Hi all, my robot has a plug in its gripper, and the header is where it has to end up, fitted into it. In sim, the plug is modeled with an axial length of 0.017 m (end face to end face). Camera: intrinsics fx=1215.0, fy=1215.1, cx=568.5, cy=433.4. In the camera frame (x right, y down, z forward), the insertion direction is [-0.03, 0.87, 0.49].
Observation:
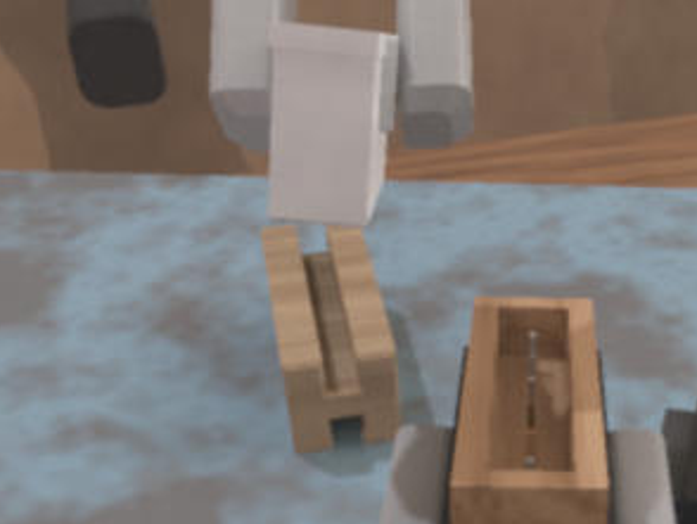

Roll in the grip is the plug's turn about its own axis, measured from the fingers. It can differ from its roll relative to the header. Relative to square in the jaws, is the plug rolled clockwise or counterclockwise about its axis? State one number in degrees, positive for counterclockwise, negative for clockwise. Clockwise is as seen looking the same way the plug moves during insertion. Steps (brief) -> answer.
Across its leading end, its midline runs from (292, 195) to (376, 202)
Square in the fingers, that would run from (292, 194) to (376, 202)
So it's rolled about 2° counterclockwise
Final answer: +2
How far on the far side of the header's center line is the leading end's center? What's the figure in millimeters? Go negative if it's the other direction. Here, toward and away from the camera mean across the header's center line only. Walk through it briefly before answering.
Leading end at (334, 198), header at (531, 378)
Gap along the axis ≈ 18.9 mm
Pushed straight in, it lands at (345, 363)
Its miss has a component of 17.7 px away from the camera
Scale that way ≈ 4.03 px/mm
Offset = 17.7 / 4.03 = 4.4 mm
Final answer: +4.4
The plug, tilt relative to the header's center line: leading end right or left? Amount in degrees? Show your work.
Leading end at (334, 198)
10 mm back along its center line: (339, 98)
If it were straight, that would be at (328, 101)
The difference has a component of 9.1 px right
At about 10.16 px/mm, that's 9.1 / 10.16 = 0.9 mm
Its rear end leans asin(0.9 / 10) = 5° that way, so its leading end points left
Final answer: left, 5 degrees
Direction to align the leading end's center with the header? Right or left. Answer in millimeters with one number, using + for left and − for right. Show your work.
Leading end at (334, 198), header at (531, 378)
Gap along the axis ≈ 18.9 mm
Pushed straight in, it lands at (345, 363)
Its miss has a component of 186.5 px left
Scale that way ≈ 9.15 px/mm
Offset = 186.5 / 9.15 = 20.4 mm
Final answer: -20.4
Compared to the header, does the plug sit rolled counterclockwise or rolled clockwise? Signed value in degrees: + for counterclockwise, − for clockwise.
+4
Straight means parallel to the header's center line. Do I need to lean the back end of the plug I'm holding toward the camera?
Yes.
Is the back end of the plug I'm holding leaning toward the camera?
No.
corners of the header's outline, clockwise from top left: (497, 306), (568, 308), (576, 471), (483, 470)
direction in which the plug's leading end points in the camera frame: [-0.10, 0.95, 0.29]
